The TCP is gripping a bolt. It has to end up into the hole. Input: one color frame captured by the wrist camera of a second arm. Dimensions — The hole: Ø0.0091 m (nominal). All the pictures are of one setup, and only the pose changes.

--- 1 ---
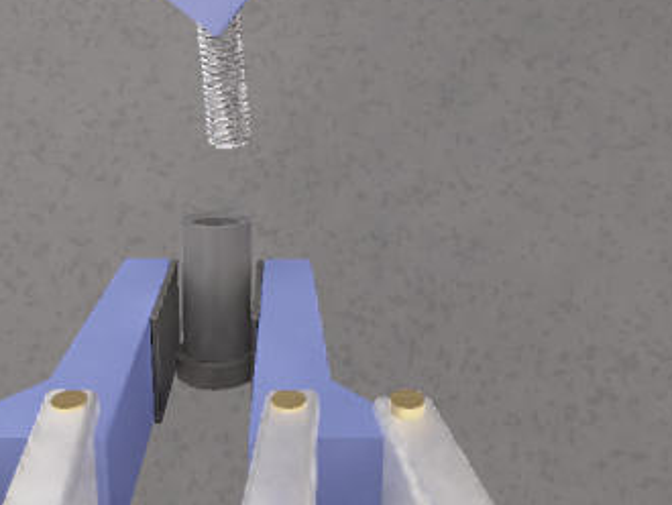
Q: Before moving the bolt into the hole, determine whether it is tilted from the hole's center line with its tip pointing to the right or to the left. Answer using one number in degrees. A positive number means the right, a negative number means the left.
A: +5

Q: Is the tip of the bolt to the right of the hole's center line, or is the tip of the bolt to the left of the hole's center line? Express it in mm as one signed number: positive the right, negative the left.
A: +3

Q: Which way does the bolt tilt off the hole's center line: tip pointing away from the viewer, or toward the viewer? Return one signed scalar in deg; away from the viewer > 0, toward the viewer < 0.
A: +19
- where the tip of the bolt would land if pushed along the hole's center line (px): (230, 221)
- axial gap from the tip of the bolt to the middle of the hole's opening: 15 mm

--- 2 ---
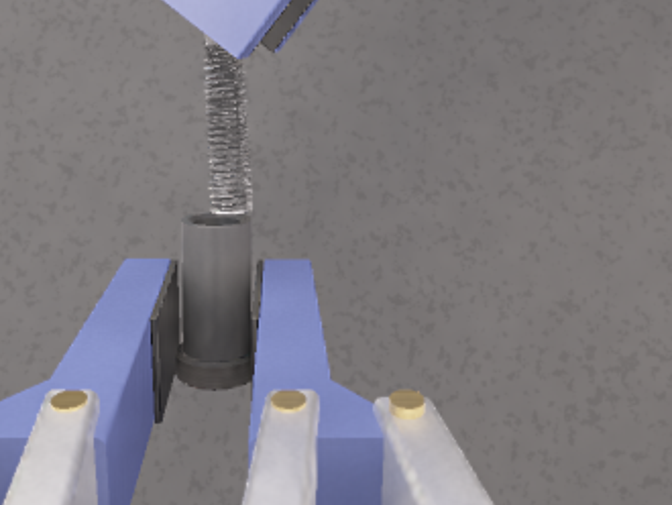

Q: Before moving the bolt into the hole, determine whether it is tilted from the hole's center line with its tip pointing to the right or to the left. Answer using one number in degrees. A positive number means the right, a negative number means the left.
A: +3

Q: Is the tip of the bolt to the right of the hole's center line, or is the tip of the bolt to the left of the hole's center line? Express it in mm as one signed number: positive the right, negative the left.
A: +3

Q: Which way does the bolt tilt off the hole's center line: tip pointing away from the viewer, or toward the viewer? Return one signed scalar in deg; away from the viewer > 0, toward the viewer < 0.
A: -1
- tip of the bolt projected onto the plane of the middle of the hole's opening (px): (231, 222)
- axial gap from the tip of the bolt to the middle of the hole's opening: 2 mm
